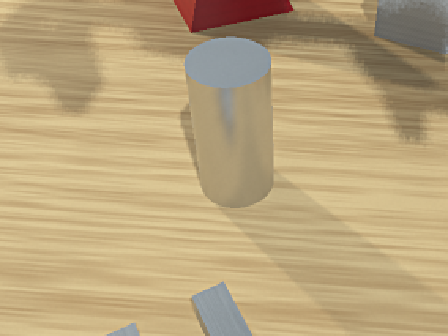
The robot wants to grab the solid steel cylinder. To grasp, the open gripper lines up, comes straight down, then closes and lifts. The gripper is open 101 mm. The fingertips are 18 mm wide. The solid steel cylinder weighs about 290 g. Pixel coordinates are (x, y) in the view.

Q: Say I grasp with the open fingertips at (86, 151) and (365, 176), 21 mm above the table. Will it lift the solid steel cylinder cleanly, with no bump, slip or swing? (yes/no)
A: yes
